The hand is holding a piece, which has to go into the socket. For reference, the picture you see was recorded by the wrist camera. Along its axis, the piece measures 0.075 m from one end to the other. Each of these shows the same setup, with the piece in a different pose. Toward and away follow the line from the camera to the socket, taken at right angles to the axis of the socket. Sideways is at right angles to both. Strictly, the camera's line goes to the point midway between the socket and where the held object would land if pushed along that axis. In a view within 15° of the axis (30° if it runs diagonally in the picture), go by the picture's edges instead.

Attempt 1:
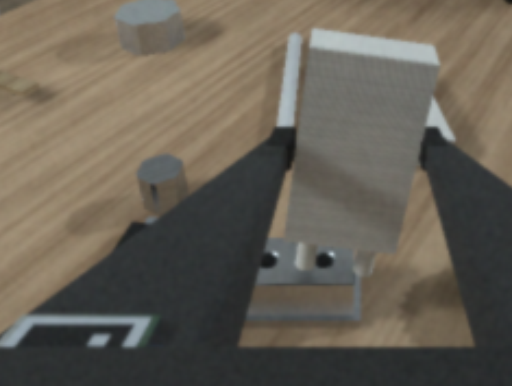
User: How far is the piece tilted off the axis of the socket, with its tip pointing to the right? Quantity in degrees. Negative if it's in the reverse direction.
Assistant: -9
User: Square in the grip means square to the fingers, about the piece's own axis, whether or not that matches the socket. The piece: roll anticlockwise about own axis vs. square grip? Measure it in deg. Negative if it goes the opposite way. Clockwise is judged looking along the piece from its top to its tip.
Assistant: 0
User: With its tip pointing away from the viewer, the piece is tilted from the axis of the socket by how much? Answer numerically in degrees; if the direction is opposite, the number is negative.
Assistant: -5
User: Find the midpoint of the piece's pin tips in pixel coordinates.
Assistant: (333, 268)

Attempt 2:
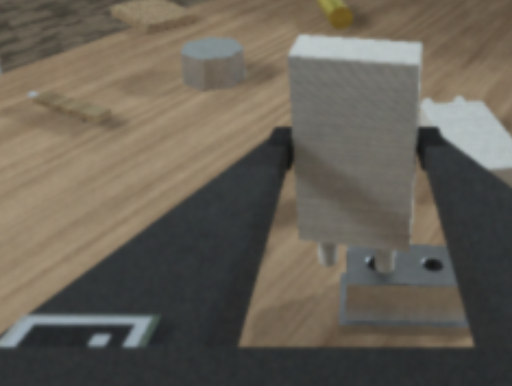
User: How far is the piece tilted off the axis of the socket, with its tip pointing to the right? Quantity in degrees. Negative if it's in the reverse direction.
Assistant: 1
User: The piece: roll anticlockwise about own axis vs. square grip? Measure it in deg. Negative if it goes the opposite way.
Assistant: -9
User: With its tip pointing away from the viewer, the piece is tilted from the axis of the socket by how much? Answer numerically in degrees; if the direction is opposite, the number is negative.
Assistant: 6
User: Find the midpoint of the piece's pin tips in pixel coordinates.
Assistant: (356, 264)

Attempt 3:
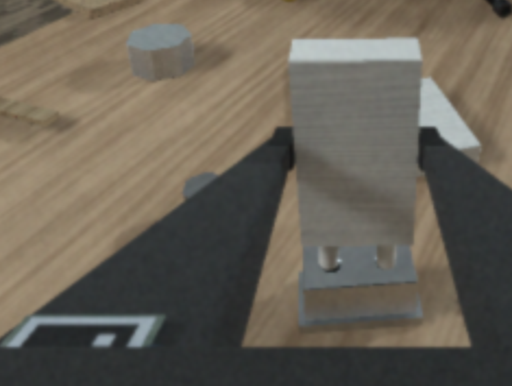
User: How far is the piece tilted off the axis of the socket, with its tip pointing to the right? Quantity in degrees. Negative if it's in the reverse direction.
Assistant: 1
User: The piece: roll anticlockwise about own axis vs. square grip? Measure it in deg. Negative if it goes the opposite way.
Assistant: 0
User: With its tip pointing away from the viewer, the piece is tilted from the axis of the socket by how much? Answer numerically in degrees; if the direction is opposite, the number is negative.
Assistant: 0
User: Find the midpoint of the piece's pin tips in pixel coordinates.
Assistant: (357, 263)

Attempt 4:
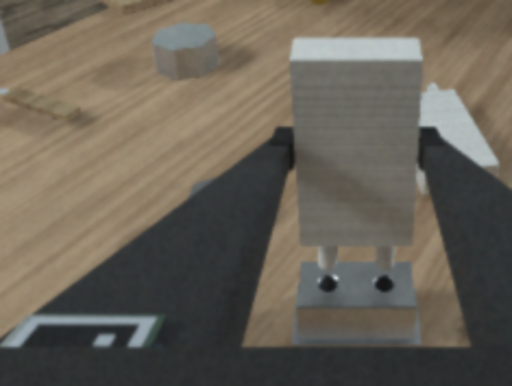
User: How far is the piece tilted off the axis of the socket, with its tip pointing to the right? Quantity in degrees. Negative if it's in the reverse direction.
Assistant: 0
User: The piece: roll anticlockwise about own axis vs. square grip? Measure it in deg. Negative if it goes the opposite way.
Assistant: 0
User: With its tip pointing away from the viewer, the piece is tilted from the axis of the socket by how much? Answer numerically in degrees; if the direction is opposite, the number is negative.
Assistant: 0
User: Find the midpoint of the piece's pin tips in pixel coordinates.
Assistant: (356, 264)

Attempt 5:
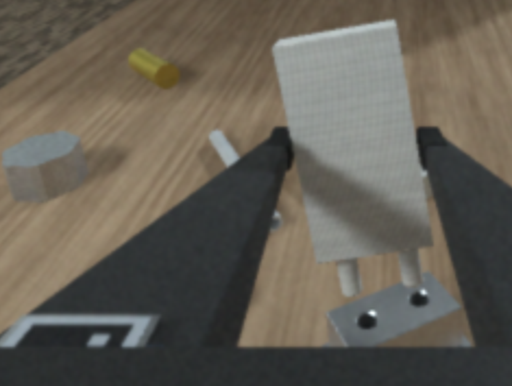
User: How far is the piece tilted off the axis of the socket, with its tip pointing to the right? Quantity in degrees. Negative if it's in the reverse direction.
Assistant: 6
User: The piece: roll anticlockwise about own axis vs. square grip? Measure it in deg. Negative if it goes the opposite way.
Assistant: -2
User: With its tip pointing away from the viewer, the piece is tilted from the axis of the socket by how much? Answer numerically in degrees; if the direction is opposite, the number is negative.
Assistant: -11
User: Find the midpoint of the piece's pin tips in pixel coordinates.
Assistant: (383, 287)

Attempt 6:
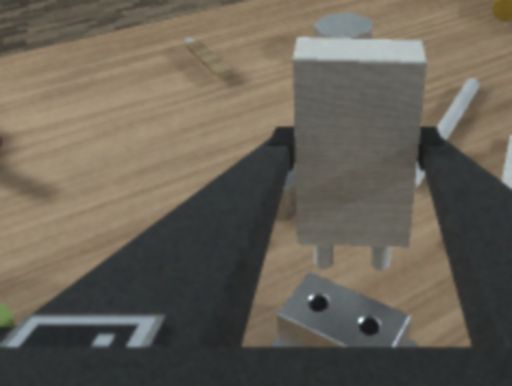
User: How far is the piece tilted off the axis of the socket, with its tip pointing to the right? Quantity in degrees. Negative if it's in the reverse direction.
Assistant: -2
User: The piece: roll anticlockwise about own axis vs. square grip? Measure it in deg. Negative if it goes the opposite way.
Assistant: 0
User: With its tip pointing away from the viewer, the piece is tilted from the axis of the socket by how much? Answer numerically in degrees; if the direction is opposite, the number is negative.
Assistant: 0
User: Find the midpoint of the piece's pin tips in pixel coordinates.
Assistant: (352, 263)

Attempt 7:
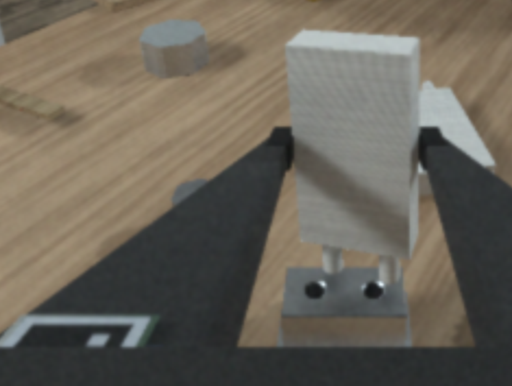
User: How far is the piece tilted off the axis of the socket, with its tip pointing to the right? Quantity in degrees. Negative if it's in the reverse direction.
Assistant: 2
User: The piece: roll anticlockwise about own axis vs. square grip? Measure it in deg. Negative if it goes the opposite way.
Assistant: -16
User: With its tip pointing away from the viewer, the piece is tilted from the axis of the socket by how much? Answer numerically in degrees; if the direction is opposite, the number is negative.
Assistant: -6
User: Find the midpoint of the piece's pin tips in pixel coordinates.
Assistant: (360, 273)

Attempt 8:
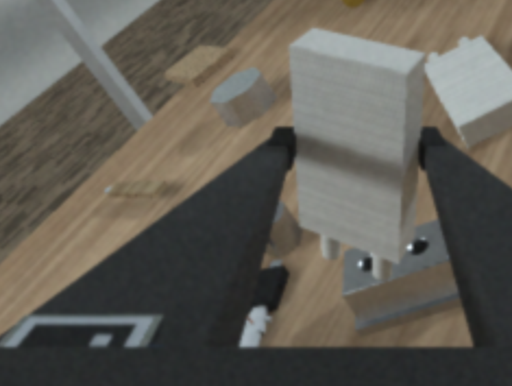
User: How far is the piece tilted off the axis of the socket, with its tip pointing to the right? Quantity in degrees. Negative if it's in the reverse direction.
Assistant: -24
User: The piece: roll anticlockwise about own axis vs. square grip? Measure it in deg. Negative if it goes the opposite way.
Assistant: -27
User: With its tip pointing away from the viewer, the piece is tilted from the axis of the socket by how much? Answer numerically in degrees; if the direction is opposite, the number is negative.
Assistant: 11
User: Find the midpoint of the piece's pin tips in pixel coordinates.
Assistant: (356, 264)
